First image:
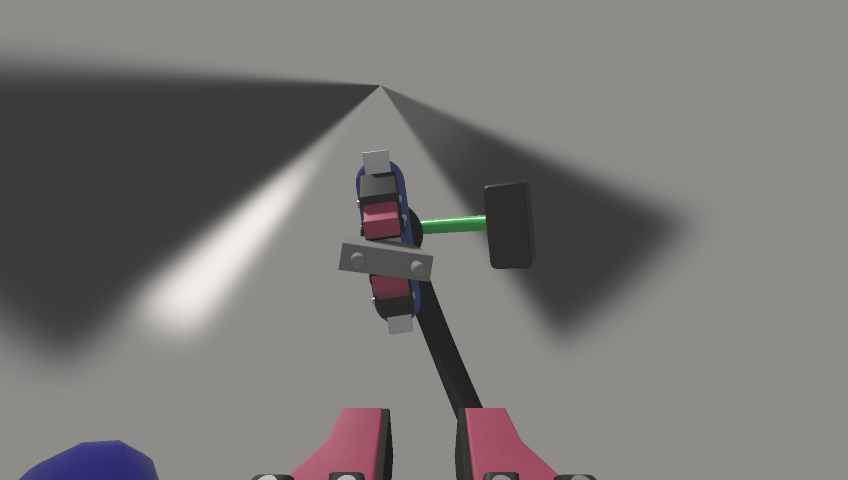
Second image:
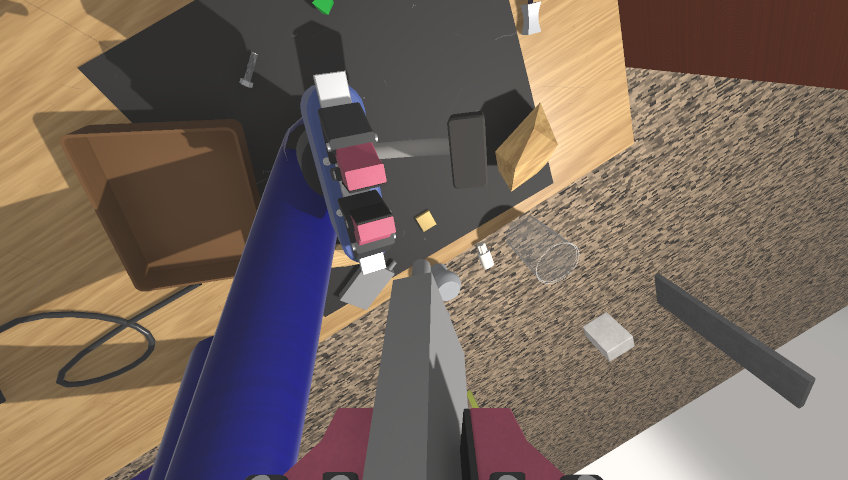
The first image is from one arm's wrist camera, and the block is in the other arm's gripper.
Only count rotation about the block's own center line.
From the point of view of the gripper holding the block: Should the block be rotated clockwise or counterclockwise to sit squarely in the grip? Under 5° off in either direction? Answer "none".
Clockwise

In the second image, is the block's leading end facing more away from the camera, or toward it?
Away
